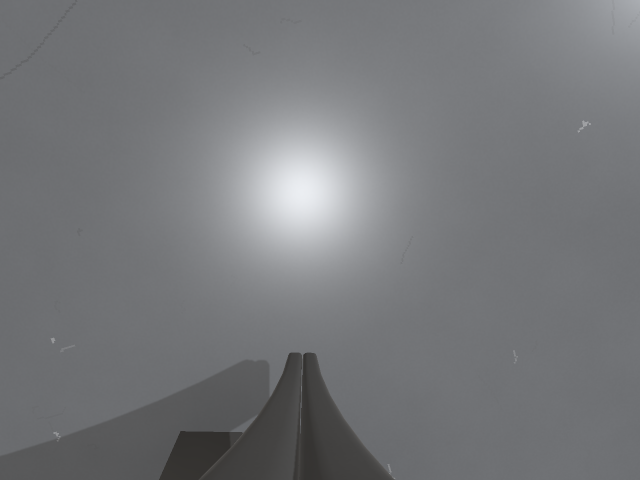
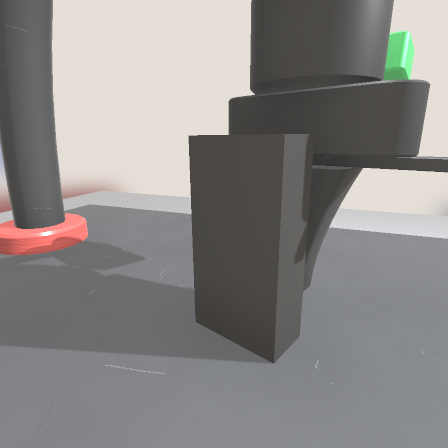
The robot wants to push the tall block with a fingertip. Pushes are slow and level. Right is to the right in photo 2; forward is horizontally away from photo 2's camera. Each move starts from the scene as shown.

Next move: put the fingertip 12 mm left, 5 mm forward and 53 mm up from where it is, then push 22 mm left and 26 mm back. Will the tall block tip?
Yes.

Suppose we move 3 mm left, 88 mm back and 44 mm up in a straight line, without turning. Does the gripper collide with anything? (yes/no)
yes
